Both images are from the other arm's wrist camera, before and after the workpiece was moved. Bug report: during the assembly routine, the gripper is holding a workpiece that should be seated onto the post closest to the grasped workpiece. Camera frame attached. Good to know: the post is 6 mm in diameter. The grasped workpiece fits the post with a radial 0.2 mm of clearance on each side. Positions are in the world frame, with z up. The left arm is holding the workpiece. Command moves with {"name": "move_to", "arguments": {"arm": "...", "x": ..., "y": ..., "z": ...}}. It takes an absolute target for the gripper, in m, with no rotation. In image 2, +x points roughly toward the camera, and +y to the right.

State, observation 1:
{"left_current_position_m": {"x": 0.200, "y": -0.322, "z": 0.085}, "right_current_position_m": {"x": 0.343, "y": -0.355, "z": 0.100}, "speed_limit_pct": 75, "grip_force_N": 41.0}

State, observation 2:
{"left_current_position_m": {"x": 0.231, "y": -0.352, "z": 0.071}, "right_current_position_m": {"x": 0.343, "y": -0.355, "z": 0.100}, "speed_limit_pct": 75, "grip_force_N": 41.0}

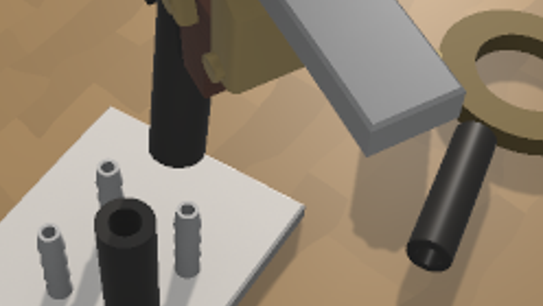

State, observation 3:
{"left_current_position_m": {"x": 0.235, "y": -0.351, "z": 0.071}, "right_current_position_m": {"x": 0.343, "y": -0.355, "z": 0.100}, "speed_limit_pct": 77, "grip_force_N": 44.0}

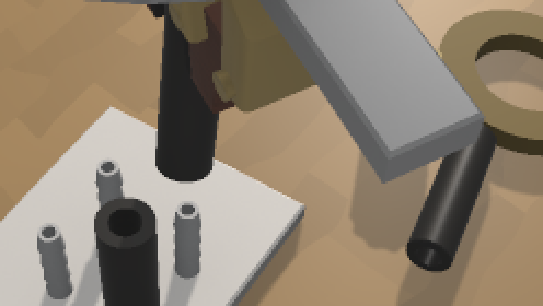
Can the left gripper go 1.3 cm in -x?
{"name": "move_to", "arguments": {"arm": "left", "x": 0.222, "y": -0.351, "z": 0.071}}

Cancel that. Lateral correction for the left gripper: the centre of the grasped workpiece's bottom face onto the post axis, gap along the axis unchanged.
{"name": "move_to", "arguments": {"arm": "left", "x": 0.237, "y": -0.350, "z": 0.071}}

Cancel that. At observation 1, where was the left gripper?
{"x": 0.200, "y": -0.322, "z": 0.085}
